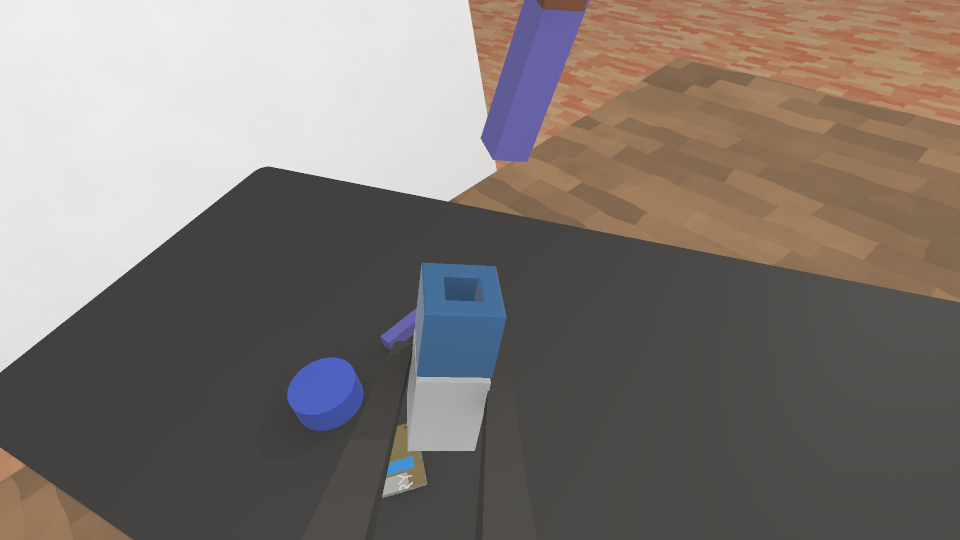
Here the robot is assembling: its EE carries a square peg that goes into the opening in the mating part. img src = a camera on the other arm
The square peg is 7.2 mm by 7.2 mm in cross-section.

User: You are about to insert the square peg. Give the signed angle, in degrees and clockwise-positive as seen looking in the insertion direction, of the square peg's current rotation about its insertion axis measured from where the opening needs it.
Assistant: -14°
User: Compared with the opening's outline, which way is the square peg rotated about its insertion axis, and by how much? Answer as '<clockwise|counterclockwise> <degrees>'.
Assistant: counterclockwise 14
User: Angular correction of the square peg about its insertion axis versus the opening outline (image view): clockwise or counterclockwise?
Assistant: clockwise
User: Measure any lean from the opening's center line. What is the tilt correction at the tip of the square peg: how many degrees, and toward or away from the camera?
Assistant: 3° toward the camera
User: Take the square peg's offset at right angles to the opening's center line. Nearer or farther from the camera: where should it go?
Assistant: nearer
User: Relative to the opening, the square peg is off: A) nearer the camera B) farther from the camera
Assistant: B
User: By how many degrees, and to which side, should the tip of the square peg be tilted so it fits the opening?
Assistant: 8° to the right
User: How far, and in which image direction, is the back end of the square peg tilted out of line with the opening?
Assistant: 8° to the right
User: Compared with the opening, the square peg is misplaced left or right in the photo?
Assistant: Right
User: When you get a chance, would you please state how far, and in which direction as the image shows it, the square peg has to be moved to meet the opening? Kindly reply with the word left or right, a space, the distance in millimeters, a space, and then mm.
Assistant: left 3.2 mm
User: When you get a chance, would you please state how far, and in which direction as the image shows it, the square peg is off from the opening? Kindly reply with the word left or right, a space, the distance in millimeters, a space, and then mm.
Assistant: right 3.2 mm
